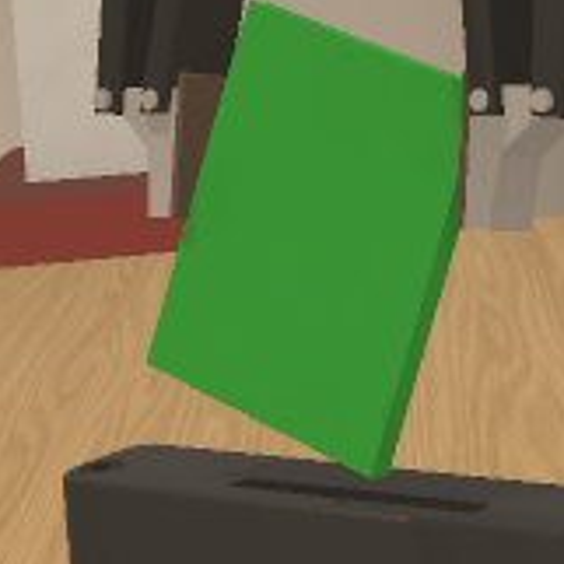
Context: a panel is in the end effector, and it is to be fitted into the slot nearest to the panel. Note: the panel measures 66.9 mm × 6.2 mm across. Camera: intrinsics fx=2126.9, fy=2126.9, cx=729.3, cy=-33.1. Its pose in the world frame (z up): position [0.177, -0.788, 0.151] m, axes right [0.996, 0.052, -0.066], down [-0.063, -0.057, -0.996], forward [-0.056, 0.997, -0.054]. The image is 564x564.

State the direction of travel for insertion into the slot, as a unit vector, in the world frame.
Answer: [0.00, 0.00, -1.00]
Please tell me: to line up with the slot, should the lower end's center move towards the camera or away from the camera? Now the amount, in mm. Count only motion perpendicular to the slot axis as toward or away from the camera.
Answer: Can't tell exactly from this view: somewhere between 8 mm towards and 3 mm away. I'd look again from closer, or from another side.
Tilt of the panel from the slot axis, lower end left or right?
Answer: left
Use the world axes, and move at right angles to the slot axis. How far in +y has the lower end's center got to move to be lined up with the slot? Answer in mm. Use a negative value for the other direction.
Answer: -1
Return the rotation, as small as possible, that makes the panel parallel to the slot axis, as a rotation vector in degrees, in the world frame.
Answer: [1, -20, 0]
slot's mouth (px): [356, 494]
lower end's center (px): [263, 418]
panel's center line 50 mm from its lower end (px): [326, 198]
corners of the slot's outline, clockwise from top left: [228, 485], [247, 477], [492, 504], [474, 513]
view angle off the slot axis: 74°
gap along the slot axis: 18 mm
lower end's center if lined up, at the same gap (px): [350, 414]
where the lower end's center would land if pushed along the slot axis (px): [269, 498]
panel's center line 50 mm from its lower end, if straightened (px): [245, 190]
